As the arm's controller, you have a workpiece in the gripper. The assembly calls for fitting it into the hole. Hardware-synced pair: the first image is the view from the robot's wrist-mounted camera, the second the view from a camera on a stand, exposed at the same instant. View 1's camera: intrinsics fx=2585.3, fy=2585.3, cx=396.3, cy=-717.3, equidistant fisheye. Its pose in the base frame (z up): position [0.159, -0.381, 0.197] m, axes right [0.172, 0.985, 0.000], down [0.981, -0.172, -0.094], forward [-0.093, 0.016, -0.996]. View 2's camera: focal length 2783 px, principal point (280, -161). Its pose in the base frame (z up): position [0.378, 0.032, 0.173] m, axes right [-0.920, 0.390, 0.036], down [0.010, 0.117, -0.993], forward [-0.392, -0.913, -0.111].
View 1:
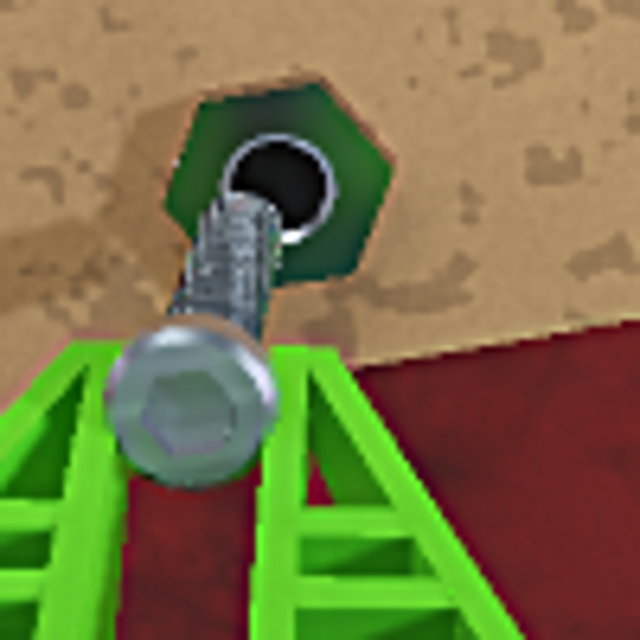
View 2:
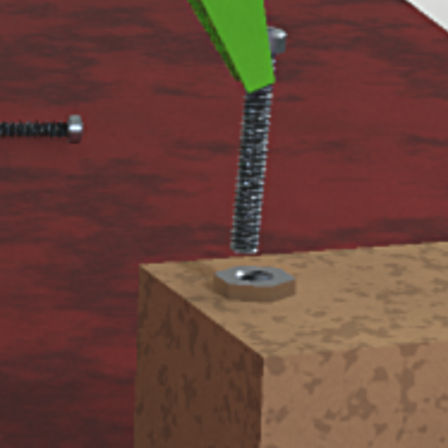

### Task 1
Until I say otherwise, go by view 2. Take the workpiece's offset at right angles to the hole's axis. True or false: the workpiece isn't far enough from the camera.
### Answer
False

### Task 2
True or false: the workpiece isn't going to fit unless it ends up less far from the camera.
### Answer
True

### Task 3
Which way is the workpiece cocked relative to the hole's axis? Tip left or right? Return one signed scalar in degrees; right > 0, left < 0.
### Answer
-3.1

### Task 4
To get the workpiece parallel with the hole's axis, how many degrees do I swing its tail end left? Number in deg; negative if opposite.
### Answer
3.1
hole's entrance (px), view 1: (278, 189)
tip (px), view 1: (241, 232)
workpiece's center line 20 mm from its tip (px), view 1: (217, 314)
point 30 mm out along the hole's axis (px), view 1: (250, 342)
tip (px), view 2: (243, 250)
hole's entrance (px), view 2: (254, 275)
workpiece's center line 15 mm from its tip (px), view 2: (251, 164)
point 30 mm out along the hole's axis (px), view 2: (261, 103)
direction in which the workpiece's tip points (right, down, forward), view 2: [-0.09, 0.99, 0.10]
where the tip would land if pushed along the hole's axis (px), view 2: (243, 273)
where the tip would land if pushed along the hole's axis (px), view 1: (245, 214)
